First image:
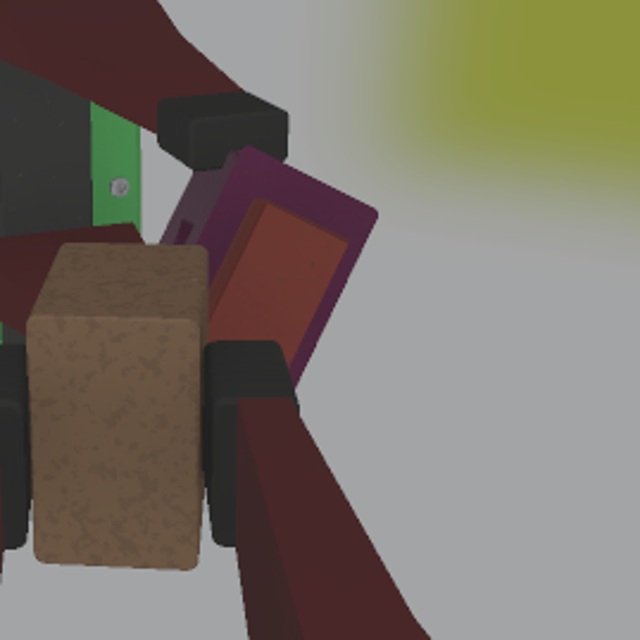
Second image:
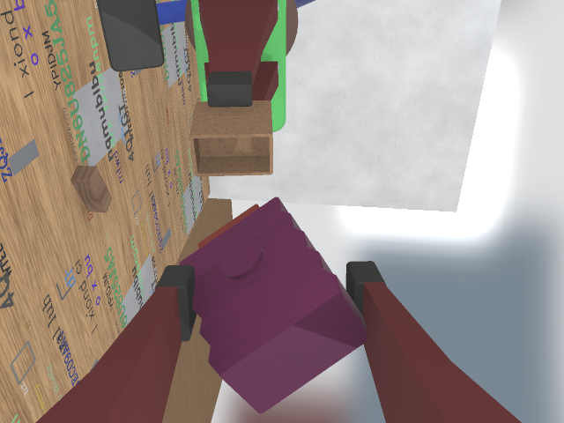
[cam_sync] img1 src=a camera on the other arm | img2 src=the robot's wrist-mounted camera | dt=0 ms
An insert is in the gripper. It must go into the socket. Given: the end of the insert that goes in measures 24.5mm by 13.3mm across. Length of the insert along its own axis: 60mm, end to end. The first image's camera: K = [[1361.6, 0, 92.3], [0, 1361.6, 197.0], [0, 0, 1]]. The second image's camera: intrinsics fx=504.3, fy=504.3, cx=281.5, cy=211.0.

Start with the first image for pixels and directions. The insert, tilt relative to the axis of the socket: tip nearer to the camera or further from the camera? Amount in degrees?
Nearer, 18.4 degrees
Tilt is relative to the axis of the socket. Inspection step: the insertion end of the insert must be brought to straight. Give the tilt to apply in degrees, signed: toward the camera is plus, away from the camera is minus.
-18.4°
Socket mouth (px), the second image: (232, 155)
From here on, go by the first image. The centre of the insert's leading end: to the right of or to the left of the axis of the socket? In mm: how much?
Right, 17 mm
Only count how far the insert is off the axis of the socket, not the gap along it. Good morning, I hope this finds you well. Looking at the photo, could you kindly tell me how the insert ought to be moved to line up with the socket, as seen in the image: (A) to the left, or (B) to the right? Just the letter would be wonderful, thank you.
A
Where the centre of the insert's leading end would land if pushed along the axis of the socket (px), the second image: (238, 191)
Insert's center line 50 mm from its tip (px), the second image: (285, 330)
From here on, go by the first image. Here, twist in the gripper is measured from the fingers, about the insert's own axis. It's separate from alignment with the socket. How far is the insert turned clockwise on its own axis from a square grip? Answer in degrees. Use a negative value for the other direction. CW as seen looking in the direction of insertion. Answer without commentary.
-28.7
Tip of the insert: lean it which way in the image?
Left
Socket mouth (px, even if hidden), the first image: (134, 356)
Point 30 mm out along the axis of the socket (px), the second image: (229, 210)
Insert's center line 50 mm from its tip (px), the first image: (214, 281)
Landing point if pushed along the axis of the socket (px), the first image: (272, 369)
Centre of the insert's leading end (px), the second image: (236, 235)
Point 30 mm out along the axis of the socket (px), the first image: (153, 274)
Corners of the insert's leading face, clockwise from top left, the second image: (198, 242), (255, 204), (272, 228), (218, 265)
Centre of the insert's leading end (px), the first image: (271, 299)
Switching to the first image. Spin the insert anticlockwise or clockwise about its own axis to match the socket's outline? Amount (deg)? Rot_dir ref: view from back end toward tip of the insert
Clockwise, 26.8 degrees
